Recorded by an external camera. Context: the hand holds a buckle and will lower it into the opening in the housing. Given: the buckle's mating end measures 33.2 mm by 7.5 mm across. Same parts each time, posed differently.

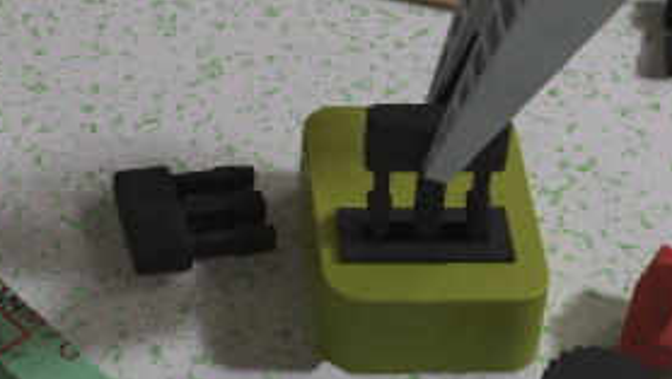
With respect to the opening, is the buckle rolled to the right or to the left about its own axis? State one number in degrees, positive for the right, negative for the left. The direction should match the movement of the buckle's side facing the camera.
0
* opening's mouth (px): (425, 232)
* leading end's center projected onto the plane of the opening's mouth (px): (425, 231)

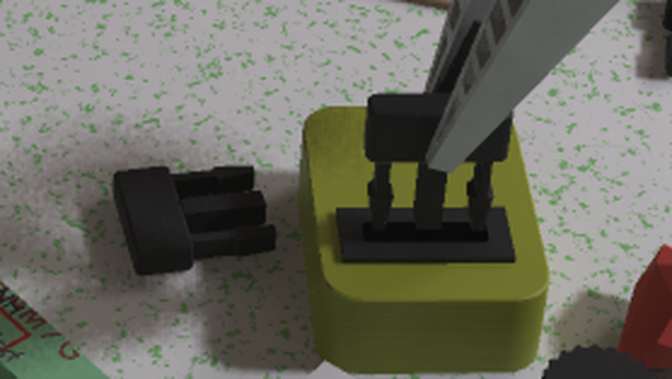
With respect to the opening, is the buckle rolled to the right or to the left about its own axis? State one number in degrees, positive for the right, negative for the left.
0
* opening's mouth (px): (425, 232)
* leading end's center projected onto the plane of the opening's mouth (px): (425, 232)

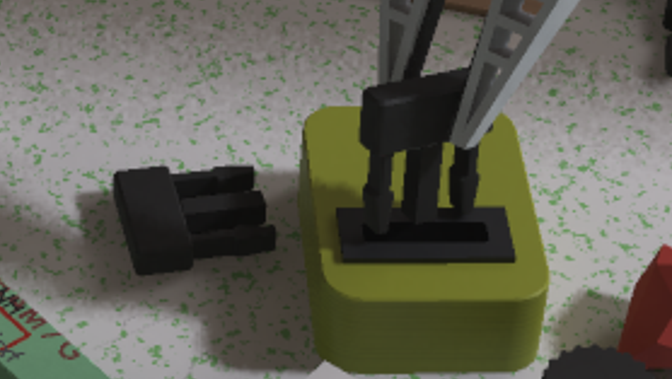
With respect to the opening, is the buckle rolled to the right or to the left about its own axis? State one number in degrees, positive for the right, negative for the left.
23
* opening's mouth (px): (425, 232)
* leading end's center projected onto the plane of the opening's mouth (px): (417, 224)

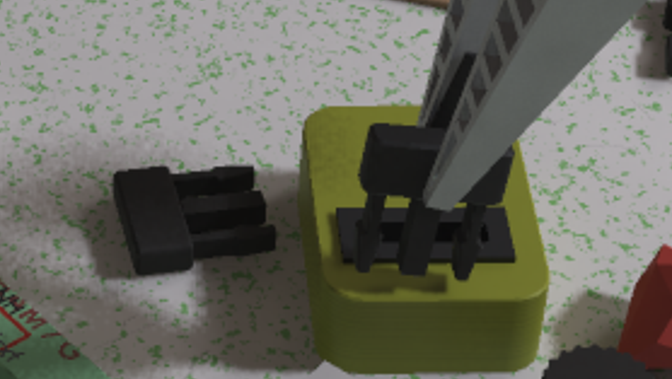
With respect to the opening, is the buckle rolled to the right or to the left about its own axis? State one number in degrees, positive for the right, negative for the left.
2
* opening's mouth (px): (425, 232)
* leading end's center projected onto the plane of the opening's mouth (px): (408, 279)

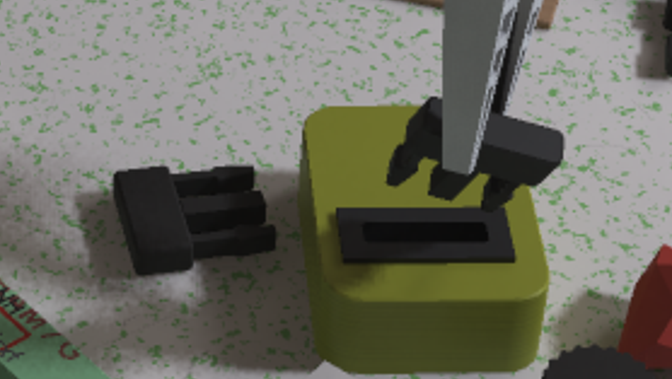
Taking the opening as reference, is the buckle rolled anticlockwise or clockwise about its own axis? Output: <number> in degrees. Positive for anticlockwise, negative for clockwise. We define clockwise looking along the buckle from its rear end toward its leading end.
-9
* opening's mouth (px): (425, 232)
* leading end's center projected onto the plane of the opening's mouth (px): (435, 230)

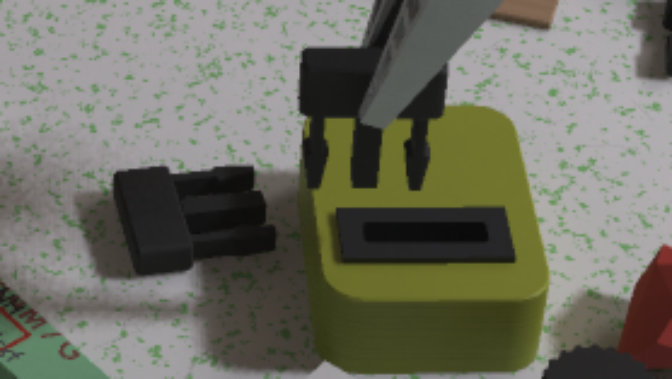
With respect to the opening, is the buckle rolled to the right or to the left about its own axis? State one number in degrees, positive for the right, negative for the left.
-2
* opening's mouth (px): (425, 232)
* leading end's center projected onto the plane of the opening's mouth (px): (357, 236)

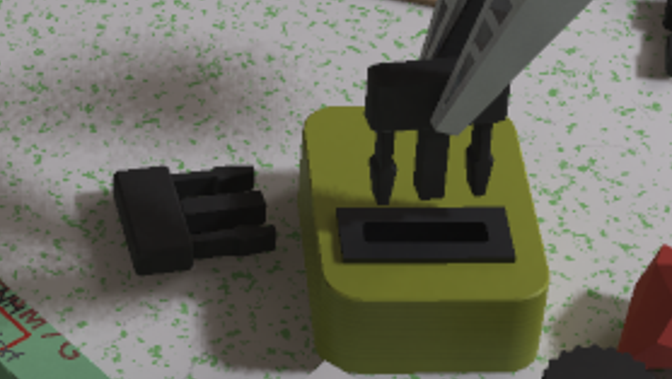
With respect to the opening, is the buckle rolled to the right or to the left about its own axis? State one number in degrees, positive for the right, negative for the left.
8
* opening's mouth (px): (425, 232)
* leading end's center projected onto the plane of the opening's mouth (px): (425, 213)

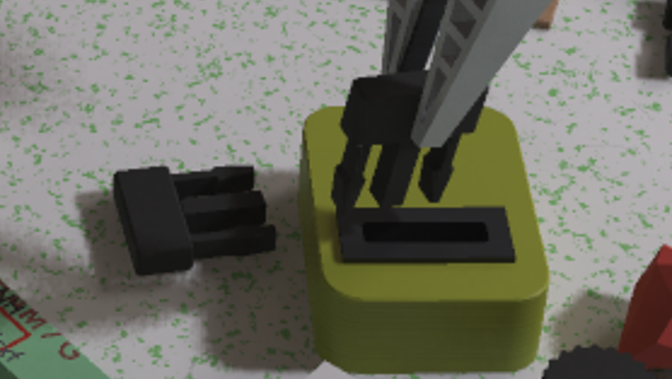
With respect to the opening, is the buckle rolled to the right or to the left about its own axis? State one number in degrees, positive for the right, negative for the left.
20
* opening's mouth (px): (425, 232)
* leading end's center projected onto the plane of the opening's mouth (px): (382, 228)
